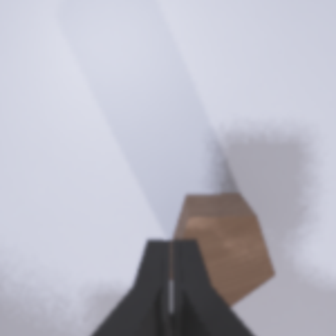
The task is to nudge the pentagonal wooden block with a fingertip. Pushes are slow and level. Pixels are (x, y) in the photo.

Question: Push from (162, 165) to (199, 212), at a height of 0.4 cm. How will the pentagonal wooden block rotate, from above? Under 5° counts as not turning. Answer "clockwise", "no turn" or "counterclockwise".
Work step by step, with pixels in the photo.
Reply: In the photo, it goes mostly down.
The center of mass is at (217, 244). Projected to the push's height, it's at (214, 232).
The push's line passes through the center of mass.
Pushing down, through the center of mass, slides it with almost no turn.
Answer: no turn
